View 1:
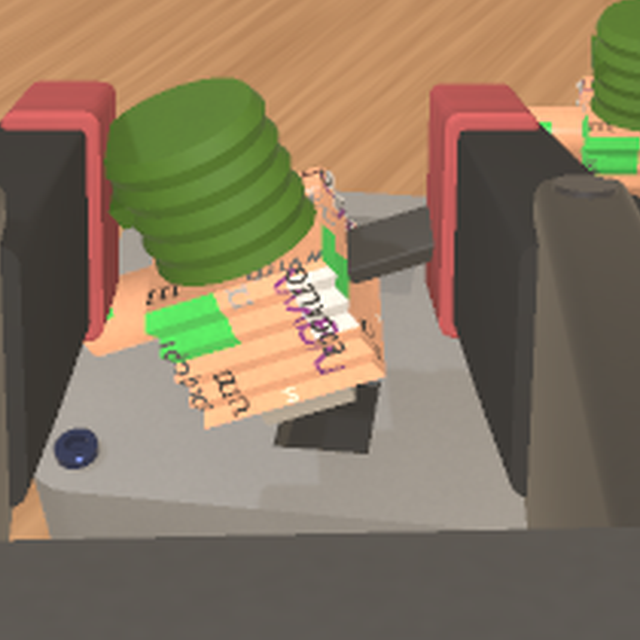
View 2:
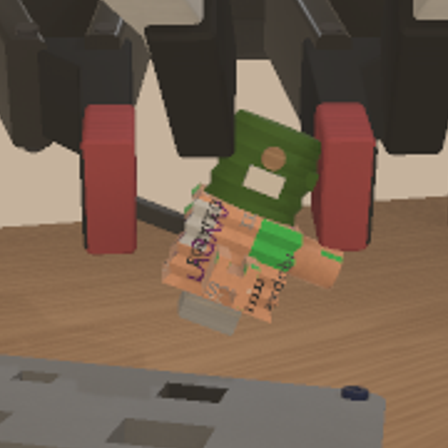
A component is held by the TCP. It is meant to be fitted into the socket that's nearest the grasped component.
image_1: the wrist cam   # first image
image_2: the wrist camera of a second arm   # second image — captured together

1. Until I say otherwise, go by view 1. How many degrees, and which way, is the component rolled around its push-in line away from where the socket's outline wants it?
11° counterclockwise.
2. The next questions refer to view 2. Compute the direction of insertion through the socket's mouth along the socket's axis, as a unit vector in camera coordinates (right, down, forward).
[-0.08, 0.99, 0.09]
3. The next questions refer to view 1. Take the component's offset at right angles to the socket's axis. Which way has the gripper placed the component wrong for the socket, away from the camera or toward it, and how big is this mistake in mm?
Toward the camera, 5.4 mm.
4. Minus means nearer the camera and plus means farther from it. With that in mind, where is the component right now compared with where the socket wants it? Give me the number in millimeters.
-5.4 mm
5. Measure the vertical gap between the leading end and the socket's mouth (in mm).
11.8 mm
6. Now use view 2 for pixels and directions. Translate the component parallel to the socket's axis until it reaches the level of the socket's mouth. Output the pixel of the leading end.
x=199, y=385
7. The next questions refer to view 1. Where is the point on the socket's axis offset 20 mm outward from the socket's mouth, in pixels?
x=318, y=289
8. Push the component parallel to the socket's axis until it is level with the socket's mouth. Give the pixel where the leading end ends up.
x=318, y=451
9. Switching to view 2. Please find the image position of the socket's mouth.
x=192, y=392
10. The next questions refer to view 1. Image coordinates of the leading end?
x=311, y=380
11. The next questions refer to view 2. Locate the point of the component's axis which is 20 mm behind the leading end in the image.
x=246, y=215
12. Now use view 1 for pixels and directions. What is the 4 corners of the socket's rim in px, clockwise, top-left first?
x=293, y=376, x=377, y=383, x=365, y=451, x=276, y=444
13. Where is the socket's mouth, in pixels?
x=328, y=413
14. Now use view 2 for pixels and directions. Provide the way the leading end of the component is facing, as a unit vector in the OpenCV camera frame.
[-0.37, 0.92, 0.11]
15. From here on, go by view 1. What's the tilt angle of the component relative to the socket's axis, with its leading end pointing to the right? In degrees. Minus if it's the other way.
17
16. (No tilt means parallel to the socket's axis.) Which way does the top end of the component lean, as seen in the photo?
Left
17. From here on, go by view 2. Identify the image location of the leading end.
x=204, y=319
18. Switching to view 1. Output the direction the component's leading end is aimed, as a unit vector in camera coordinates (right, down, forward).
[0.33, 0.78, 0.54]
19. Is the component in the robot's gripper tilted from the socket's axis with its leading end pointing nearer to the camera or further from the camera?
Nearer
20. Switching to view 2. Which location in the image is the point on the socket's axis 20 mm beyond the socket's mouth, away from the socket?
x=200, y=278
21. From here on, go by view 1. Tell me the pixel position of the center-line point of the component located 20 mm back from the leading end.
x=241, y=247
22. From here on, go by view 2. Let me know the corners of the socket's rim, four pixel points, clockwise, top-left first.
x=168, y=383, x=226, y=388, x=217, y=402, x=157, y=396
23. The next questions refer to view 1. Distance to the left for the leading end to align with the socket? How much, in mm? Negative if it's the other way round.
-1.5
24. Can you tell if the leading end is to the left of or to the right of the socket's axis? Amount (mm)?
Left, 1.5 mm
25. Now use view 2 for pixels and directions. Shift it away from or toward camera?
Toward
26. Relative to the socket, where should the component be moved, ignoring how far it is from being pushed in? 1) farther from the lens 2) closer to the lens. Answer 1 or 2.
2
